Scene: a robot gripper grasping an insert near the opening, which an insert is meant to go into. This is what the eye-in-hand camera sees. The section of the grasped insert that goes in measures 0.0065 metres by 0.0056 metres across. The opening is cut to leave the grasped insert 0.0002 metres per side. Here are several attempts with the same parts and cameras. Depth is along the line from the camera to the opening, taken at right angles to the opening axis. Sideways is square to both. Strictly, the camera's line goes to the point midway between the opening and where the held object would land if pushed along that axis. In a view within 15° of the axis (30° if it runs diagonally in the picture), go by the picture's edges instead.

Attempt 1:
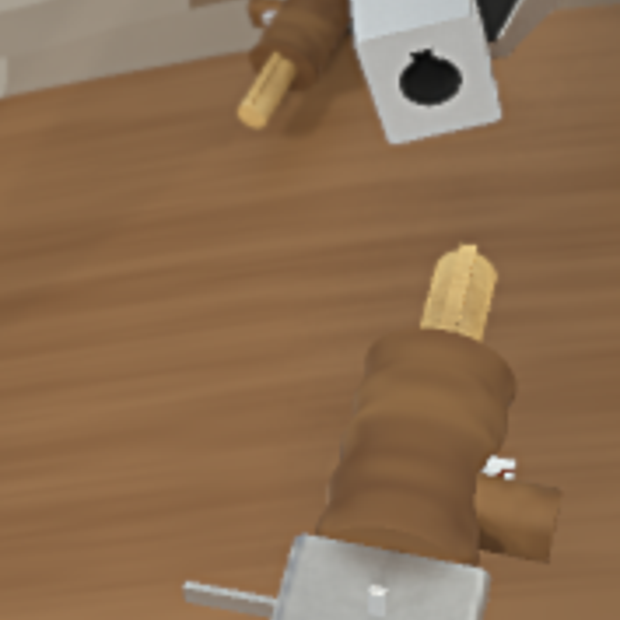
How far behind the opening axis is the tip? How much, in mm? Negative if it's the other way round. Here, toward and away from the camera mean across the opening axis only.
4.7
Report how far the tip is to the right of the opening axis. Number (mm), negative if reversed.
0.6
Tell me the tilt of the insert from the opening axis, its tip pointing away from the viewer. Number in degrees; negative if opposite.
-2
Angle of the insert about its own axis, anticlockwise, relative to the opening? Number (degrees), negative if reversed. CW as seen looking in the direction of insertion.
-16
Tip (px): [466, 270]
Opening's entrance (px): [430, 81]

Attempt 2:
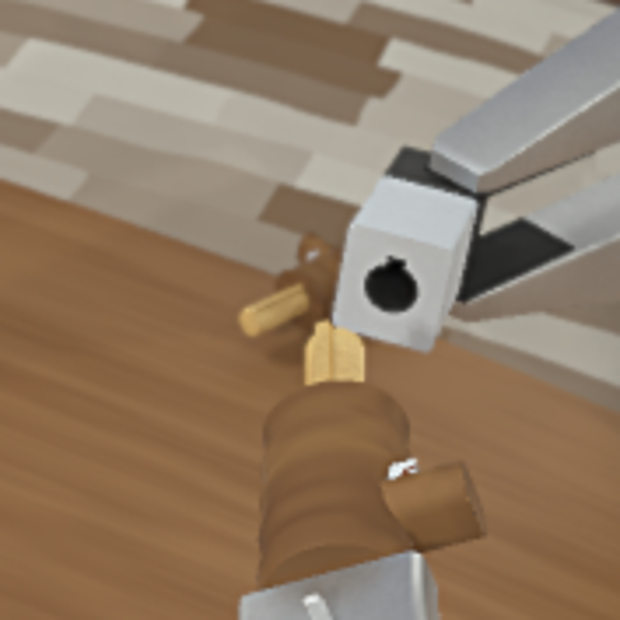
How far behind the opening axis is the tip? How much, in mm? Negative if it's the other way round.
-6.3
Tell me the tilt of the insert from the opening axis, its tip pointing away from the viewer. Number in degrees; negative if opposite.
0
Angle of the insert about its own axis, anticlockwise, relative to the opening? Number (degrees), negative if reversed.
29
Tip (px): [335, 348]
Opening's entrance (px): [391, 288]

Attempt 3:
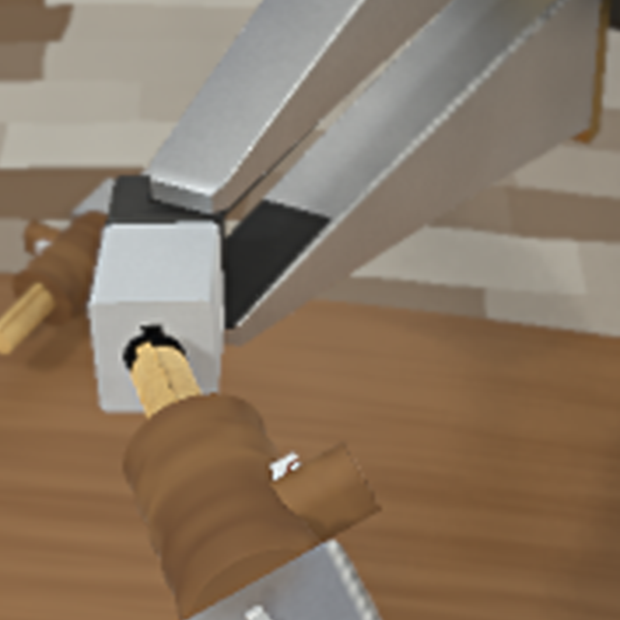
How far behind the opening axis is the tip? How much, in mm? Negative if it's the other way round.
-2.1
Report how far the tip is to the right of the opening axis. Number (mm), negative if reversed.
0.5
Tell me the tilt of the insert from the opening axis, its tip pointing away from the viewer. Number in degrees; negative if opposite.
4
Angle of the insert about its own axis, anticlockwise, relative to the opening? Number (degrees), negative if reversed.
23
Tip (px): [158, 369]
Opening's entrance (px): [154, 357]

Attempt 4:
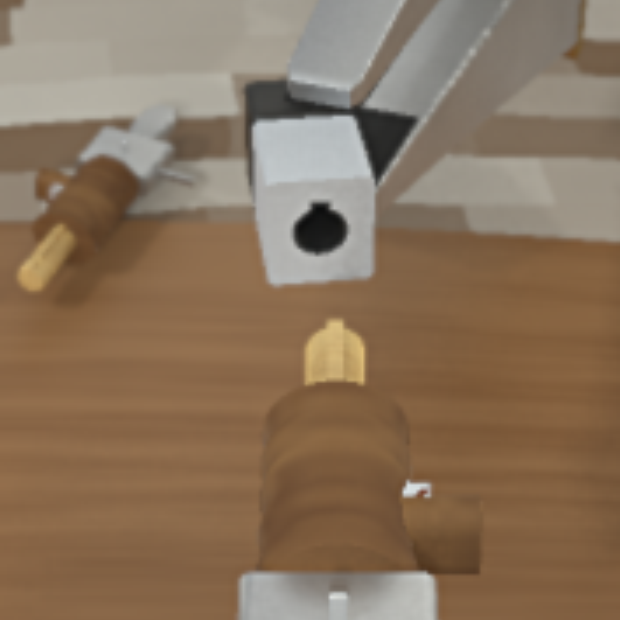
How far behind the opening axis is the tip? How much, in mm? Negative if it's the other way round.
-4.5
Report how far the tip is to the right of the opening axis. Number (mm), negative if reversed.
-1.3
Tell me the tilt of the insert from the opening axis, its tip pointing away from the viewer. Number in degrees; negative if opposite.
2
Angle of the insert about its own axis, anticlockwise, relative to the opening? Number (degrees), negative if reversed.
0
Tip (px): [335, 348]
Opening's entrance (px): [320, 231]

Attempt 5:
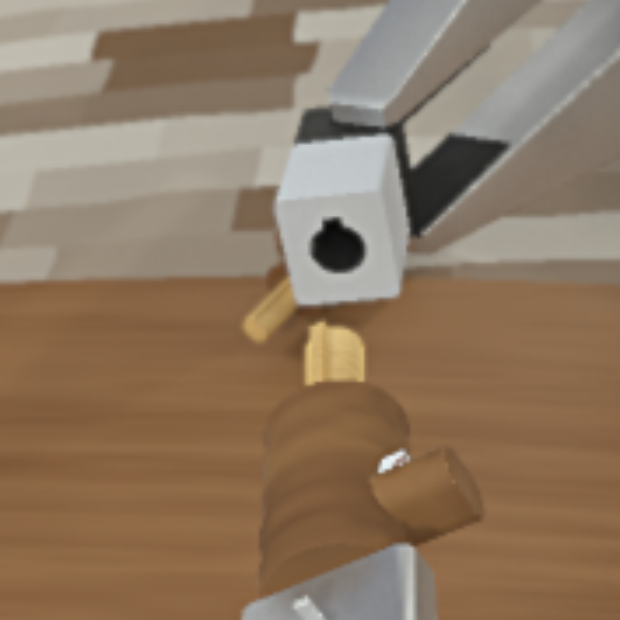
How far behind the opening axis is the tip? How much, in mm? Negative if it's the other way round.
-3.8
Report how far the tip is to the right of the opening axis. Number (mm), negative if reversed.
1.9
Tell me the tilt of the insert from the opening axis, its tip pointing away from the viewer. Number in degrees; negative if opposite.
-2
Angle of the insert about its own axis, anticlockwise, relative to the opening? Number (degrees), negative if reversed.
19
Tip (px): [335, 348]
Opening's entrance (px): [337, 249]

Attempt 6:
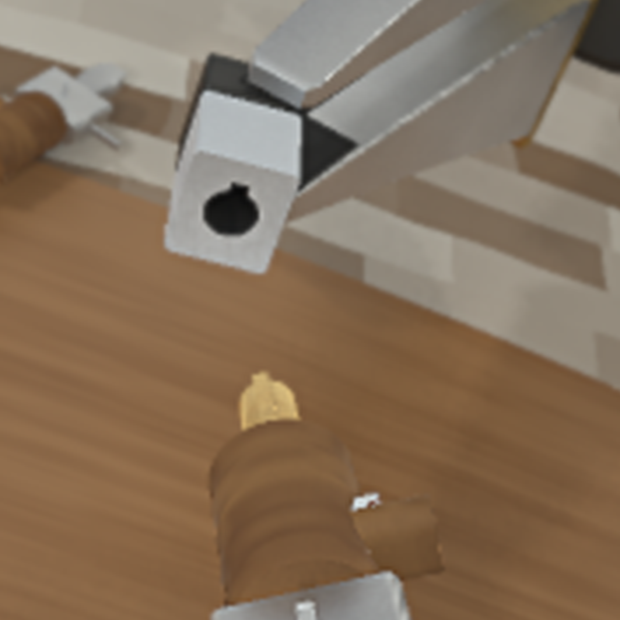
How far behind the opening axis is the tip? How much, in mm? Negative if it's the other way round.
3.9
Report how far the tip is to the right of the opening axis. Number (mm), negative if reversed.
5.0
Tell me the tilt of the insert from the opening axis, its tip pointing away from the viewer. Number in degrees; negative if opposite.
8
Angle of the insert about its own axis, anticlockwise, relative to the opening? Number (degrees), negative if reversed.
28
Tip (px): [266, 403]
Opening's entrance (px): [230, 213]

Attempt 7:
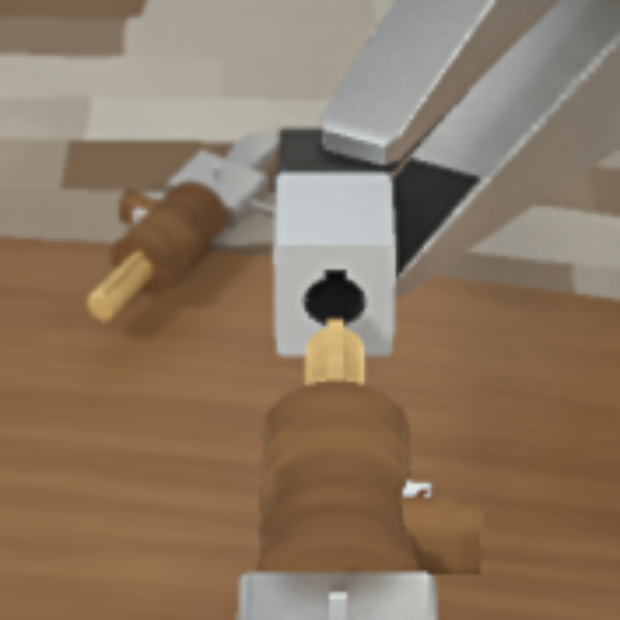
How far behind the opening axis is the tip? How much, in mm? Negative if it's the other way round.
0.0
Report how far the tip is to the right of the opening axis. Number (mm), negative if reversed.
0.0
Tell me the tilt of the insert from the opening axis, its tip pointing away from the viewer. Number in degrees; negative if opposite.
0
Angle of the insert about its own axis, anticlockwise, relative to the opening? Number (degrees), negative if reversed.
0
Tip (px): [335, 348]
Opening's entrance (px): [334, 301]

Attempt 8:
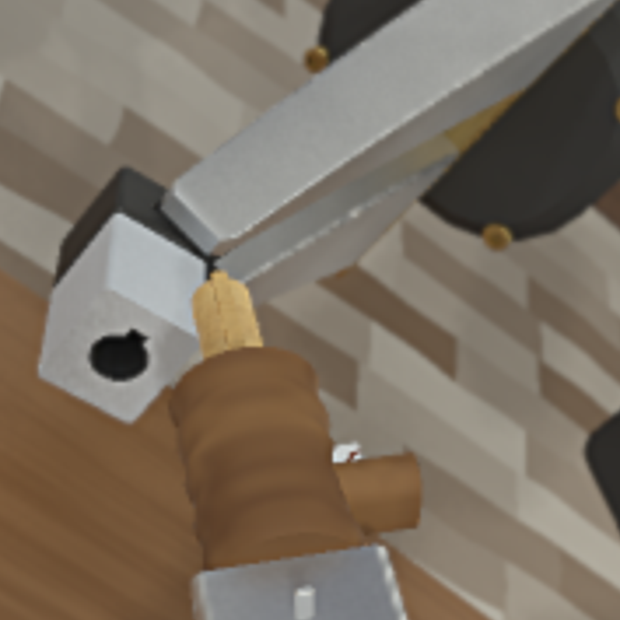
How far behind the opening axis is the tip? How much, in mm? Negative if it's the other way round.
-14.6
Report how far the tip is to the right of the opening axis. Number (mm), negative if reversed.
9.5
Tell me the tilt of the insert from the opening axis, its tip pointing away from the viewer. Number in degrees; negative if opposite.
-6
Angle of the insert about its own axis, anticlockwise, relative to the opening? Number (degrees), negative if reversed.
38
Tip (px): [219, 298]
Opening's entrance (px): [118, 357]
